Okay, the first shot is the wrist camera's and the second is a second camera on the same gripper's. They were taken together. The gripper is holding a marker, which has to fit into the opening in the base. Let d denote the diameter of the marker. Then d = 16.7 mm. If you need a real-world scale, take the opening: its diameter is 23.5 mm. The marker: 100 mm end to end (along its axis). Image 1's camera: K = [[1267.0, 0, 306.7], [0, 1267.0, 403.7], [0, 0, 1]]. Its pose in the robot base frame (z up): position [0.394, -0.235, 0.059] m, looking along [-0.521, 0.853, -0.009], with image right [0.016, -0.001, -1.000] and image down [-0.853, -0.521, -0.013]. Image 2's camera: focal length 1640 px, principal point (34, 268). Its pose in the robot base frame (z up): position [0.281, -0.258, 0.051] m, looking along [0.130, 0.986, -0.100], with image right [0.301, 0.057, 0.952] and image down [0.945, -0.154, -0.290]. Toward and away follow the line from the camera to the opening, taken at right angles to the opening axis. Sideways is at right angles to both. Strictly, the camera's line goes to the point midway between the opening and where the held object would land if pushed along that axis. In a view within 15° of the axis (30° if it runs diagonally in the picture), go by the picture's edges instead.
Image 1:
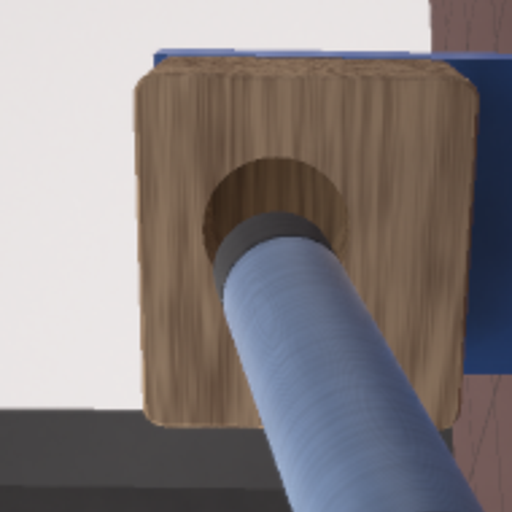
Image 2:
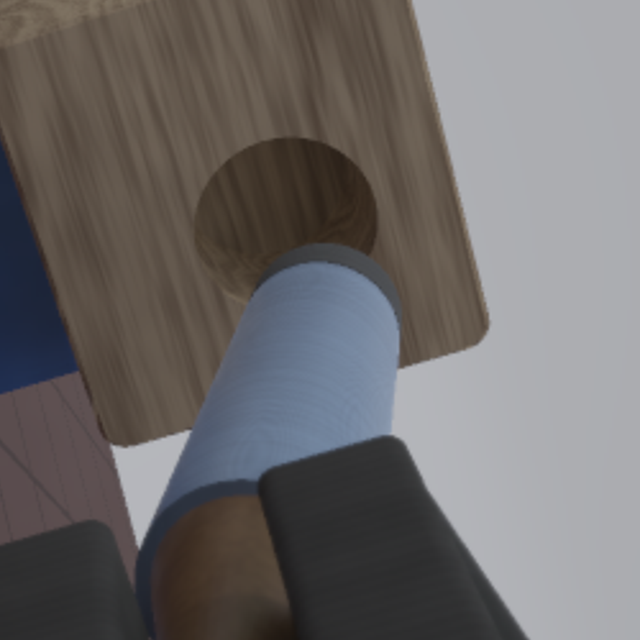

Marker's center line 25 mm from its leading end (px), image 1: (309, 347)
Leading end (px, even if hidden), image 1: (272, 266)

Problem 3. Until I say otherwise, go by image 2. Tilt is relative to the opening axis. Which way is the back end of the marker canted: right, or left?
It's canted left.

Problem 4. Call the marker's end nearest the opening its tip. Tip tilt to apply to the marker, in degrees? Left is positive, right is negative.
+10°
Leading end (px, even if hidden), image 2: (325, 313)

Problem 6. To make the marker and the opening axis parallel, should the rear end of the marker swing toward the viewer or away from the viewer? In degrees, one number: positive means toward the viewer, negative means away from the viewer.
-11

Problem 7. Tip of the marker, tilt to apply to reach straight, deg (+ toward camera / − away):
11°
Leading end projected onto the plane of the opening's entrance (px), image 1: (276, 224)
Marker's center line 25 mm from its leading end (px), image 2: (307, 381)
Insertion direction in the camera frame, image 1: [0.00, -0.34, 0.94]
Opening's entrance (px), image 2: (285, 226)
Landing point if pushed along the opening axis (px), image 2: (288, 233)

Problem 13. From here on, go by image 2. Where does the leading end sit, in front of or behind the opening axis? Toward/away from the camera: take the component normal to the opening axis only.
Behind

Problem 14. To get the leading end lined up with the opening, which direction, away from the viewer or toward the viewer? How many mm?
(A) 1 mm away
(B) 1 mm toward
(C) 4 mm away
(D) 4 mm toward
B
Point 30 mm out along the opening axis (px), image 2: (325, 311)
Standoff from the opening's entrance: 28 mm
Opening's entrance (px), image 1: (276, 231)

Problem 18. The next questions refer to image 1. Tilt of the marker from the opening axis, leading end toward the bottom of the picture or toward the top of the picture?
Up
